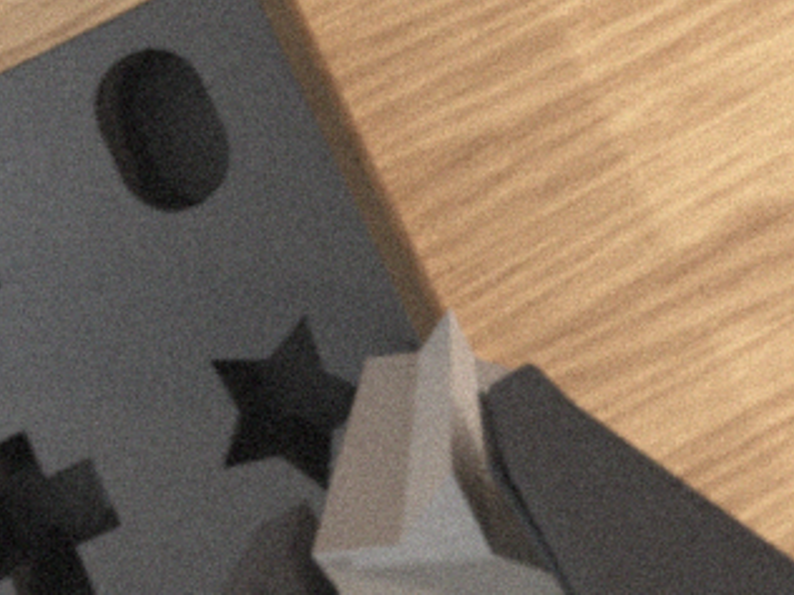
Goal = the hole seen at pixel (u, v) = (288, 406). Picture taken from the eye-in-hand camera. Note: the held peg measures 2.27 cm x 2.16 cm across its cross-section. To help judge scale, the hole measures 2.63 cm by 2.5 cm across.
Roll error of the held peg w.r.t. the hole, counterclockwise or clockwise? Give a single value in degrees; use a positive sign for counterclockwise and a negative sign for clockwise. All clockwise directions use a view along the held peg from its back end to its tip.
7

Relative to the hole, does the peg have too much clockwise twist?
No.

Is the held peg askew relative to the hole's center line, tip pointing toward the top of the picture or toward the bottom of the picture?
Up

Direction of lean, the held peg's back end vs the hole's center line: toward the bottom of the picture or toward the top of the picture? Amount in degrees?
Down, 2°
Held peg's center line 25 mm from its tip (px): [444, 447]
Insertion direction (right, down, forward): [0.10, 0.07, 0.99]
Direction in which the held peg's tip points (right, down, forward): [0.11, 0.03, 0.99]
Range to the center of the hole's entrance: 19.0 cm

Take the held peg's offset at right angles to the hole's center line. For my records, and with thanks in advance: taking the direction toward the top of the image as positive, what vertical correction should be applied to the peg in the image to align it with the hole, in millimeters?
-4.2 mm

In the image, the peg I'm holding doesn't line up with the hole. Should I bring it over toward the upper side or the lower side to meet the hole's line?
lower
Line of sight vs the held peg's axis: 15°
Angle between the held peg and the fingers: 2°
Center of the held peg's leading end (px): [444, 391]
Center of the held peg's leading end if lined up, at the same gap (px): [282, 418]
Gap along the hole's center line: 7.2 mm
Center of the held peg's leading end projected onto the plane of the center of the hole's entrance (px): [444, 380]
